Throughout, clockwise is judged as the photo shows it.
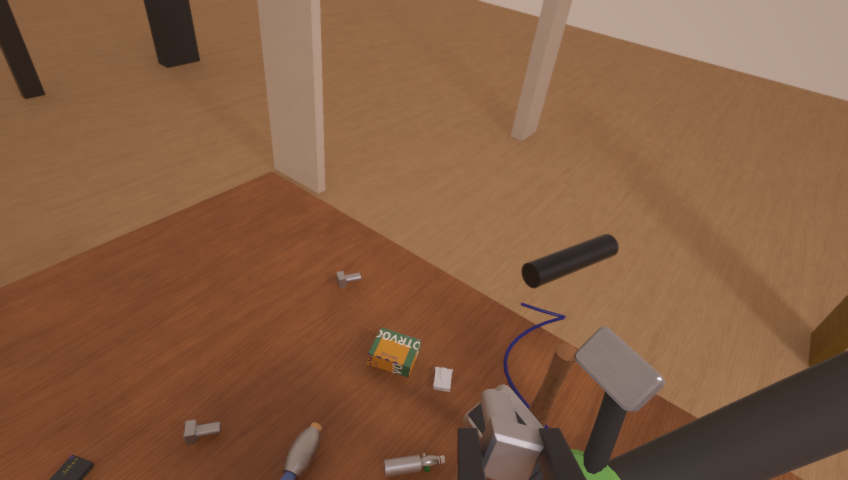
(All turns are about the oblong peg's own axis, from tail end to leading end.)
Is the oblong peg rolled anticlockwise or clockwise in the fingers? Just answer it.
Clockwise
